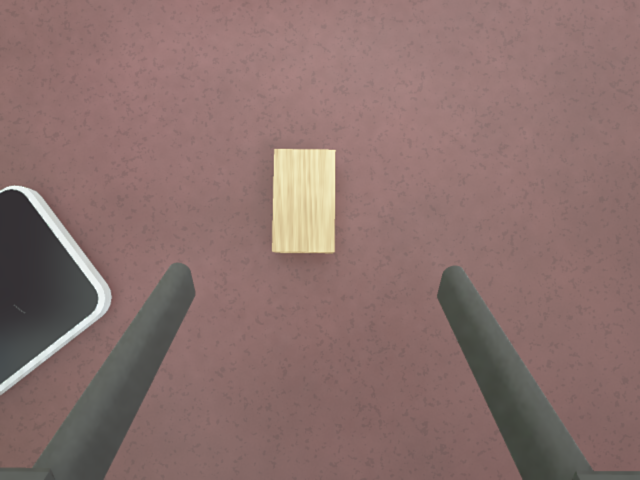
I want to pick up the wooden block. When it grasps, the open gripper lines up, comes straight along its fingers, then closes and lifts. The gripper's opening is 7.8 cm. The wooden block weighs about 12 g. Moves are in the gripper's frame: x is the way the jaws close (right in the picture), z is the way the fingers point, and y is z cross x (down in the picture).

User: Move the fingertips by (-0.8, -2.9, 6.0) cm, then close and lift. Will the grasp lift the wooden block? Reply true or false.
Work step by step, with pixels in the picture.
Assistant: Open fingertips: (210, 141) and (390, 144)
Their height above the table: 2.5 cm
Way in: clear.
Between the pads: nothing. They close 0.8 cm short of it.
Answer: false
